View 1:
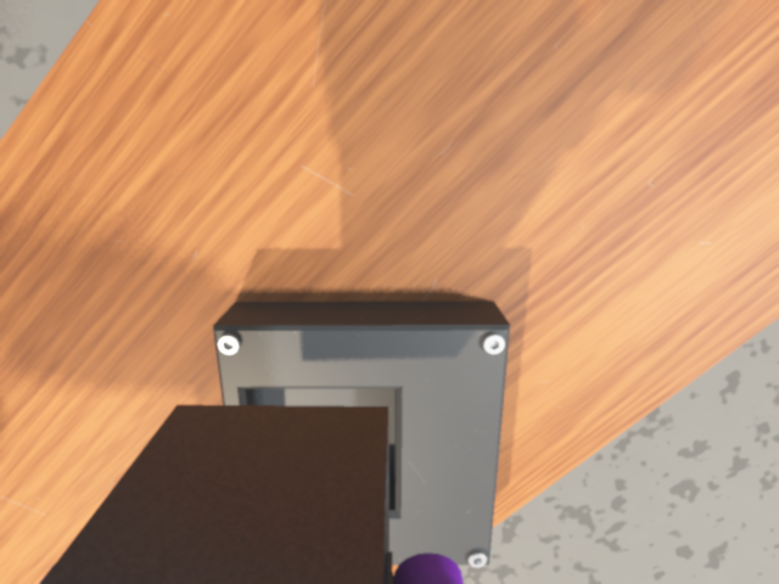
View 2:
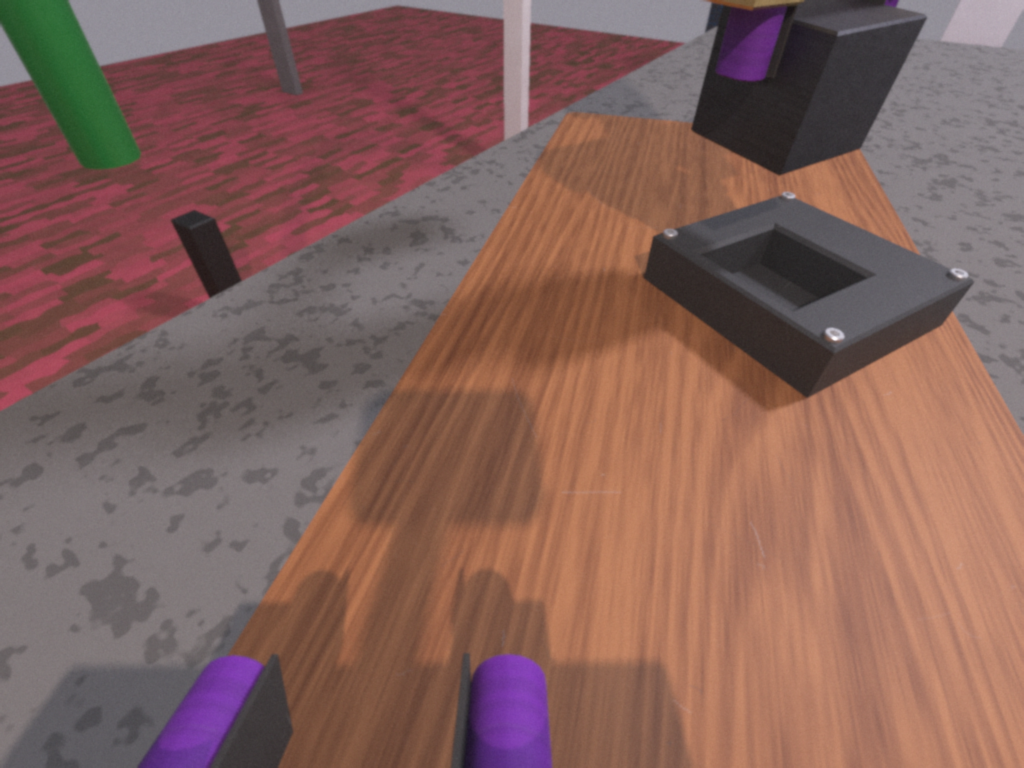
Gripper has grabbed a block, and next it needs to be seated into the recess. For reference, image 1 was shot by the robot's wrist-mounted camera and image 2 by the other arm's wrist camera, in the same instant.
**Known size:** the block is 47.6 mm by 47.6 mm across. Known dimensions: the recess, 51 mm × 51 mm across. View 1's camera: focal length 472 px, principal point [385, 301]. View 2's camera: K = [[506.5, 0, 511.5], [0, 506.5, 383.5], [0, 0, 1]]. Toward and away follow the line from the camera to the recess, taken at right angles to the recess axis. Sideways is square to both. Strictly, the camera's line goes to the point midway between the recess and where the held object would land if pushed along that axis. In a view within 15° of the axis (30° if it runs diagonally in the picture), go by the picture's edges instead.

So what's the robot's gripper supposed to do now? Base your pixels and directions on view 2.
Tilt the block's tail end 3° to the far side, pivoting on its leading end. Move the block 21.7 mm right and 12.0 mm to the near side. Then guide it straight in.
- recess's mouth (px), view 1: [323, 456]
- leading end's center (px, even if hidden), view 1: [291, 486]
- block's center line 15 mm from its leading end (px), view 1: [276, 537]
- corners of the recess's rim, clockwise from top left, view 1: [243, 391], [396, 391], [395, 514], [257, 514]
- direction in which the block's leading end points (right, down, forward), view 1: [0.03, -0.37, 0.93]
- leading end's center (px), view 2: [772, 141]
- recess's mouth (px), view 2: [782, 262]
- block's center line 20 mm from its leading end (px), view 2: [792, 88]
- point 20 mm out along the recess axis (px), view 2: [800, 220]
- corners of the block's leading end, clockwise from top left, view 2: [693, 132], [767, 112], [856, 150], [779, 175]
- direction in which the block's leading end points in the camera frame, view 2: [-0.01, 0.67, 0.74]
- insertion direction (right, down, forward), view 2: [0.00, 0.71, 0.70]
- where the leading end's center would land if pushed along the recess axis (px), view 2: [738, 238]
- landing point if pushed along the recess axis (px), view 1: [316, 393]
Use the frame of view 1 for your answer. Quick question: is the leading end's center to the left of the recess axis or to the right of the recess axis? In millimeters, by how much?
7.0 mm left
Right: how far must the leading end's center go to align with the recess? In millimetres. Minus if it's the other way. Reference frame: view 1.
7.0
